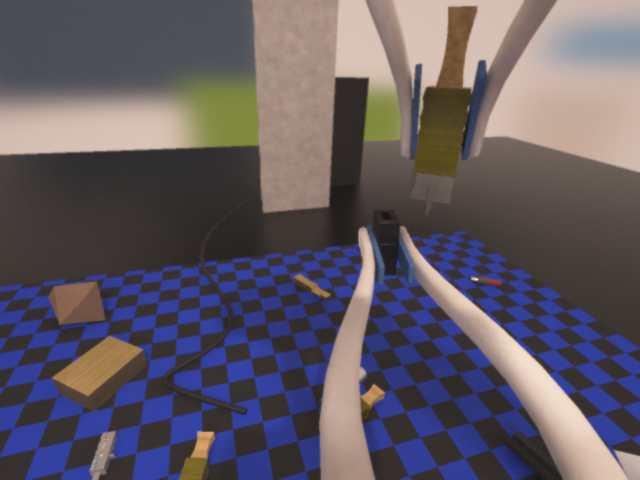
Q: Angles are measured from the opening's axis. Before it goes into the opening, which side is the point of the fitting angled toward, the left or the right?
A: It's angled toward the left.
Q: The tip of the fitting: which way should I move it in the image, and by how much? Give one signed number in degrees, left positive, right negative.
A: -3°
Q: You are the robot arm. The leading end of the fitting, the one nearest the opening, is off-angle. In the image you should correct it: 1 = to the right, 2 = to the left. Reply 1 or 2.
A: 1
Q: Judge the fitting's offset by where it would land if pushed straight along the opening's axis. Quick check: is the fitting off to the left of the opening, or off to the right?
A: It's off to the right.
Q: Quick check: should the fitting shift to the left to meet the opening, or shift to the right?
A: It should shift to the left.
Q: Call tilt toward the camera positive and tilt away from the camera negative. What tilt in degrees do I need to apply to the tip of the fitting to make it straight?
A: -2°
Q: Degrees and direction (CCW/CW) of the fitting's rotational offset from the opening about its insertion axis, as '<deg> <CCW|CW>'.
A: 22 CW
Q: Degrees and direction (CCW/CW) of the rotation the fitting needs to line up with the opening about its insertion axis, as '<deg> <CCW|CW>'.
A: 22 CCW
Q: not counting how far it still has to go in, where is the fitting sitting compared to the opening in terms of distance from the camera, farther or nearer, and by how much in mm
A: farther, 4.5 mm
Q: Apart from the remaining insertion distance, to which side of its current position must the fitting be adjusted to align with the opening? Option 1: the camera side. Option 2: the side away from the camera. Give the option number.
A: 1
